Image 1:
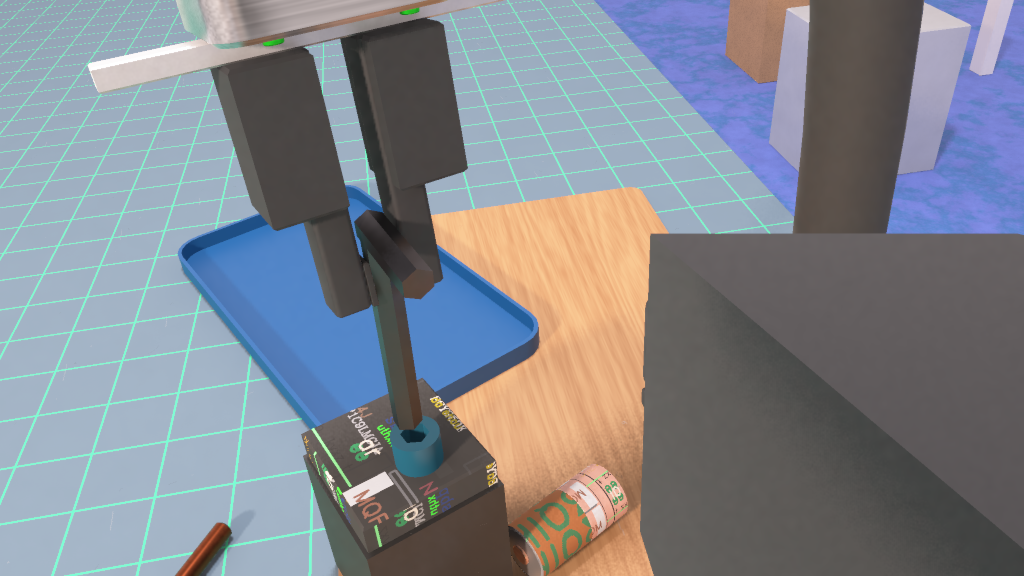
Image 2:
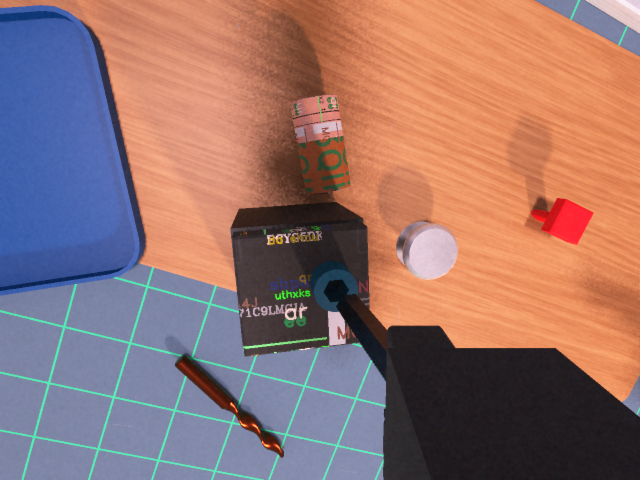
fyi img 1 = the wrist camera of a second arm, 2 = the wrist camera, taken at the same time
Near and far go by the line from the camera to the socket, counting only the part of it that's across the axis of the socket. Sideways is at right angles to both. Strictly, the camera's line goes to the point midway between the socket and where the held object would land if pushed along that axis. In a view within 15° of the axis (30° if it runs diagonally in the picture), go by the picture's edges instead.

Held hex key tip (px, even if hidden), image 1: x=408, y=421
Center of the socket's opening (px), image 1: x=414, y=433
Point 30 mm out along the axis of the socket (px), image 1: x=402, y=368
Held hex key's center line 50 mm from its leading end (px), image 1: x=389, y=309
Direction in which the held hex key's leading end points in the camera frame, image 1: [0.03, 0.77, 0.63]
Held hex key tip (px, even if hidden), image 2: x=348, y=304
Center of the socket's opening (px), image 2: x=336, y=290
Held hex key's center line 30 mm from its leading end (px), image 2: x=376, y=340
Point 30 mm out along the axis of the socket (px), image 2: x=353, y=321
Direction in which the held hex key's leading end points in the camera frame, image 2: [-0.22, -0.21, 0.95]
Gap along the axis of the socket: 0.0096 m
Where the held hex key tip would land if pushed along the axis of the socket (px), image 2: x=343, y=296
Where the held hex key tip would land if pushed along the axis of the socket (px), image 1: x=412, y=440

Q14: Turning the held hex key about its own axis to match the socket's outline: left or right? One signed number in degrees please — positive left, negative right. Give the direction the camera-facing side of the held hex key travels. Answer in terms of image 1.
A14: -3

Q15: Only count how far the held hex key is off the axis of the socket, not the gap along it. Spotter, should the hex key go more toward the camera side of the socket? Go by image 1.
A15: No

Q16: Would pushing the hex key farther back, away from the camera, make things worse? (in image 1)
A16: No

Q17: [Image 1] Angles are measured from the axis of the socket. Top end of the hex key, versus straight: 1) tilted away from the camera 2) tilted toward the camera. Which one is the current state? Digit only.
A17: 2

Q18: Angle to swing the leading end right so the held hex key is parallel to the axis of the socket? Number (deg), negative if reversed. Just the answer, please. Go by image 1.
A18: 1

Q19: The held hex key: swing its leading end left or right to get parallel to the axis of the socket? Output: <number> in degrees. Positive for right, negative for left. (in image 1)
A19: 1

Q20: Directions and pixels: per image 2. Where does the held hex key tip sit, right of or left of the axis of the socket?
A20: Right
